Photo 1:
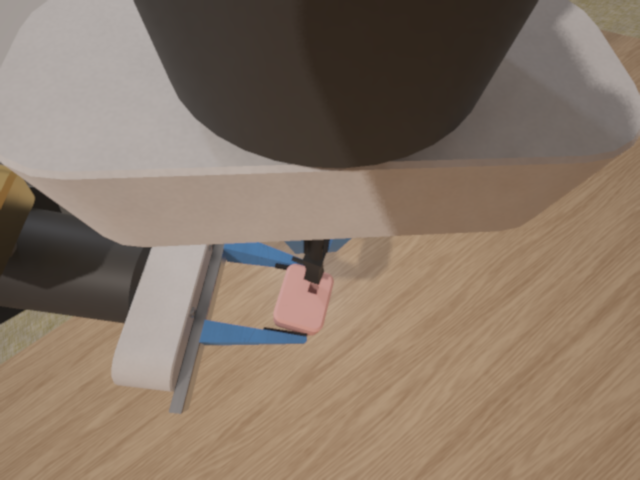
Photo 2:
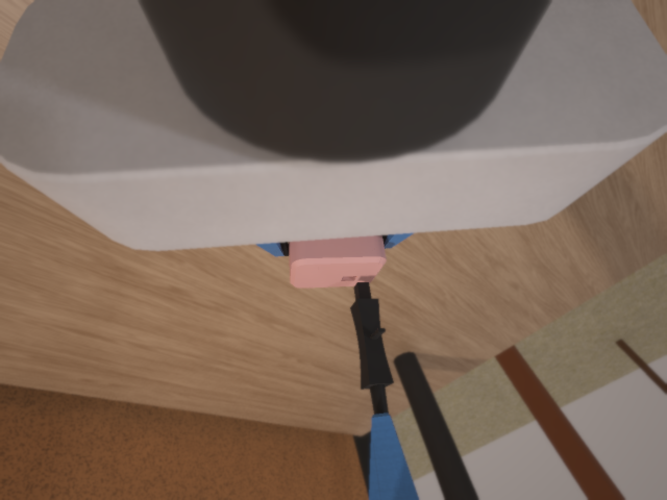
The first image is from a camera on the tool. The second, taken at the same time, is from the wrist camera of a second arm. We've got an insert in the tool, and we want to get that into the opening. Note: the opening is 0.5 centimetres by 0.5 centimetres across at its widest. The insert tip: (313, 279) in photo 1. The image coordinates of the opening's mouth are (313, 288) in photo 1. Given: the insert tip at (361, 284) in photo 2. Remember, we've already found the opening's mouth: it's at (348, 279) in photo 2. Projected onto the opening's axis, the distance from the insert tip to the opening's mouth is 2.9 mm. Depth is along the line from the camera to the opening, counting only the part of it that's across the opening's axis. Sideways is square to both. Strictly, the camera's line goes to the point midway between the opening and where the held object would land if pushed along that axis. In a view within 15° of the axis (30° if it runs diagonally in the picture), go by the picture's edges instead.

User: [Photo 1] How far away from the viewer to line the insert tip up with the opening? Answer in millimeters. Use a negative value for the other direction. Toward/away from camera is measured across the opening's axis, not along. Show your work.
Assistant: Photo 1: tip at (313, 279), opening at (313, 288)
Photo 2: tip at (361, 284), opening at (348, 279)
Let g be the gap along the axis, d the offset away from photo 1's camera, and s the offset to the right in photo 1
s ≈ -2.1 mm
In photo 1 it looks 4.3 mm out along the axis: 0.27 g + 0.96 d + 0.02 s = 4.3
In photo 2 it looks 2.6 mm out along the axis: 0.94 g + 0.13 d + 0.31 s = 2.6
Solving: g = 2.9 mm, d = 3.7 mm
Answer: -3.7
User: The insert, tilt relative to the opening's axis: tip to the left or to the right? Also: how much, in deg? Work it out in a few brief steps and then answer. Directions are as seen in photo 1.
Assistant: Tip at (313, 279)
50 mm back along its center line: (315, 240)
If it were straight, that would be at (329, 243)
The difference has a component of 13.9 px to the left
At about 2.63 px/mm, that's 13.9 / 2.63 = 5.3 mm
Its back end leans asin(5.3 / 50) = 6° that way, so its tip points to the right
Answer: right, 6 degrees
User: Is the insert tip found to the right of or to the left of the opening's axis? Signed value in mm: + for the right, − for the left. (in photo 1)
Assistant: -2.1
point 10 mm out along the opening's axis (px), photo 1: (316, 283)
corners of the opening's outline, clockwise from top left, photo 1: (310, 282), (319, 285), (316, 294), (307, 291)
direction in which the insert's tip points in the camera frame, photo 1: [-0.04, 0.41, 0.91]
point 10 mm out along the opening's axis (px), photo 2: (351, 305)
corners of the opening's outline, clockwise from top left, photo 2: (343, 276), (356, 276), (354, 281), (340, 281)
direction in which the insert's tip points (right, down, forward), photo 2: [-0.10, -0.85, 0.51]
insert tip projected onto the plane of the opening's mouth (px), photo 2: (360, 277)
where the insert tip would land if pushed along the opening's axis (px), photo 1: (312, 280)
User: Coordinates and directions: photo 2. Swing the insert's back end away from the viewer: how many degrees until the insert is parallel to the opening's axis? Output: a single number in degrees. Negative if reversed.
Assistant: 6
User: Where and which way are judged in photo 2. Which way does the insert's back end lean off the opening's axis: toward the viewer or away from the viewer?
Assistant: toward
